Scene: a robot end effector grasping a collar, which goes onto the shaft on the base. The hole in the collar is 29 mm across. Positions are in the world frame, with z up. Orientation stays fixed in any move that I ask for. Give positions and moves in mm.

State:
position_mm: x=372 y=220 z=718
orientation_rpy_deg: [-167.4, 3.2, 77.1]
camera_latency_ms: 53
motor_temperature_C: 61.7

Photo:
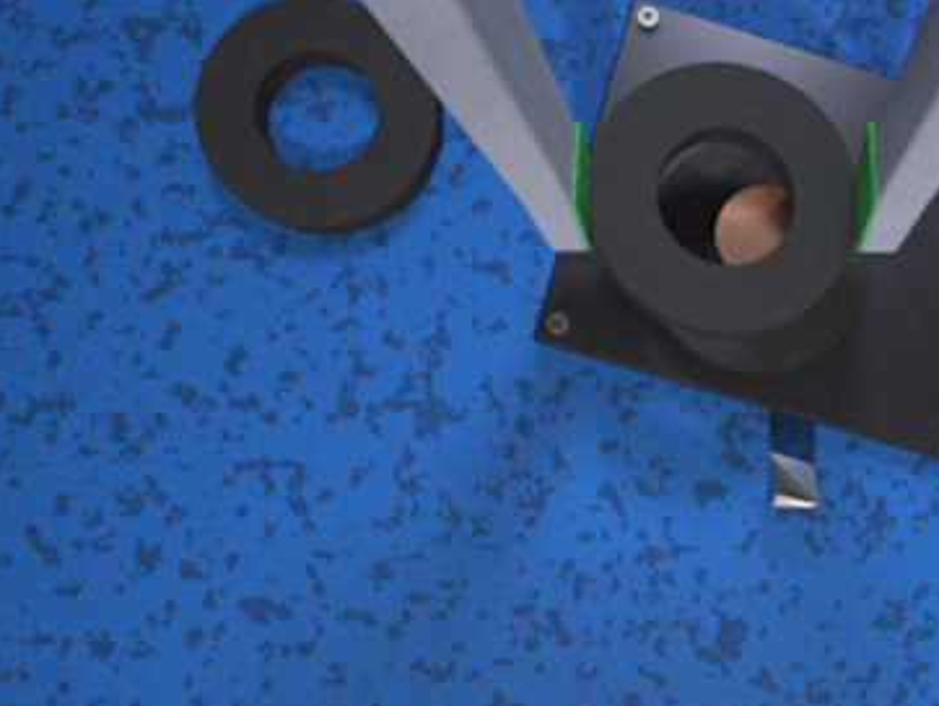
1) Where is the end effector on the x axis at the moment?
372 mm
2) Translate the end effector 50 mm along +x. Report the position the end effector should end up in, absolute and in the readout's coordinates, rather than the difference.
x=422 y=220 z=718
